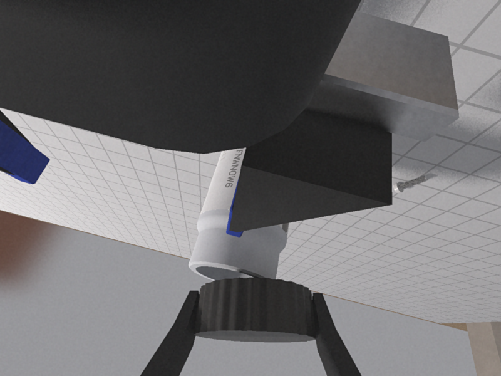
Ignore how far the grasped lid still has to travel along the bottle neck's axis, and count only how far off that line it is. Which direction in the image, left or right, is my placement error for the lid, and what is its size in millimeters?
Right, 13.9 mm
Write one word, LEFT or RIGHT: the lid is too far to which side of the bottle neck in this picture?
RIGHT
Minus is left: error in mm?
13.9 mm
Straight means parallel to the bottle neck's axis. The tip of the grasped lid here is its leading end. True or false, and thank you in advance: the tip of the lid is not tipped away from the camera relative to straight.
False
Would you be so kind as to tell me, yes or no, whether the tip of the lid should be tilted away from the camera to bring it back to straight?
No
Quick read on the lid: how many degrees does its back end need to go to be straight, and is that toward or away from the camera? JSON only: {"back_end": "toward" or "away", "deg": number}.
{"back_end": "away", "deg": 4}
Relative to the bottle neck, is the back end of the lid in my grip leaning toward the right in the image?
Yes
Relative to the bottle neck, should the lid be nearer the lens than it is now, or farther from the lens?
Farther
